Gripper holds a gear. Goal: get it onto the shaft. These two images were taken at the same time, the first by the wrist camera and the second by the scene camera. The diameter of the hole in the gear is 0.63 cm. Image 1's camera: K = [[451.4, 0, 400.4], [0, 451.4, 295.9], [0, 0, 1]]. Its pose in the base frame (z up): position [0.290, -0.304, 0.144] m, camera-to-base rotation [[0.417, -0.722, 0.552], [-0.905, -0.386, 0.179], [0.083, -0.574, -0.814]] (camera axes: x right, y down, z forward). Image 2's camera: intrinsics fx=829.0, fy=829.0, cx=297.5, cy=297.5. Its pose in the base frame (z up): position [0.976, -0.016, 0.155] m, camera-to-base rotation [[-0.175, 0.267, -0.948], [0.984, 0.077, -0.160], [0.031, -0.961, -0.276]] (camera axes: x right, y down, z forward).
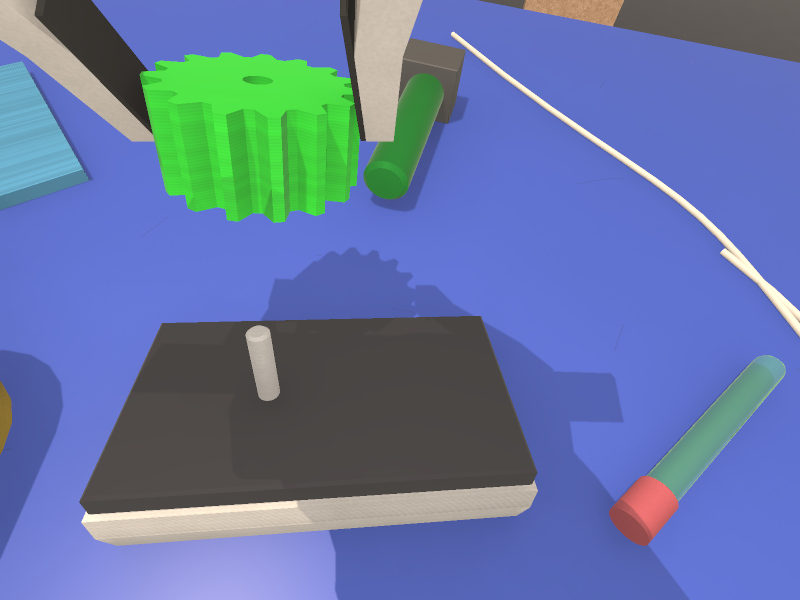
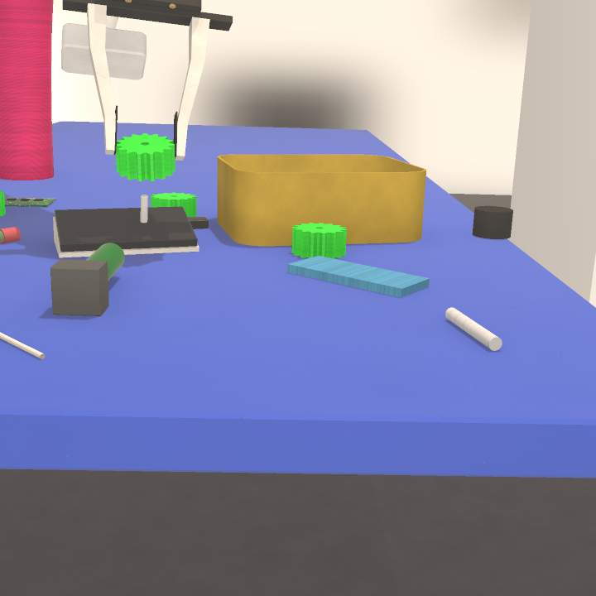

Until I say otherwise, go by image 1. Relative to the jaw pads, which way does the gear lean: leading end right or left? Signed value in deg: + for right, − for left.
-7.2

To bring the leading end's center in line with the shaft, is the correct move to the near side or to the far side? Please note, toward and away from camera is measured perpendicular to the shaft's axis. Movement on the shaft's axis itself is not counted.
near side

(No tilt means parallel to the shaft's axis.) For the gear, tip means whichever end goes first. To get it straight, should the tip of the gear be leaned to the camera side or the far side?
Lean it 2.2° to the camera side.

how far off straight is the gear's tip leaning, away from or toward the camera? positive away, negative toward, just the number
+2.2°

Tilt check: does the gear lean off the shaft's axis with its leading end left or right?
left
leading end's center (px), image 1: (264, 174)
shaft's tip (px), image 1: (257, 331)
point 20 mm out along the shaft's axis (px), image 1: (244, 265)
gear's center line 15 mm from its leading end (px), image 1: (260, 111)
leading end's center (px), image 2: (146, 170)
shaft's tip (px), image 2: (144, 195)
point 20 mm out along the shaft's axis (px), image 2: (145, 172)
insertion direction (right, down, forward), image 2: [-0.12, 0.85, 0.52]
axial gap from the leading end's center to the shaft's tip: 31.9 mm
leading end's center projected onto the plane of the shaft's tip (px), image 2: (145, 207)
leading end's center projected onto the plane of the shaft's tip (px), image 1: (278, 279)

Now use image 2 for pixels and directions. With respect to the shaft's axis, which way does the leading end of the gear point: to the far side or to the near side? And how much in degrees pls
near side, 0.8°

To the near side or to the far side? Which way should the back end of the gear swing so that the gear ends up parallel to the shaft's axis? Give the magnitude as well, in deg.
near side, 0.8°
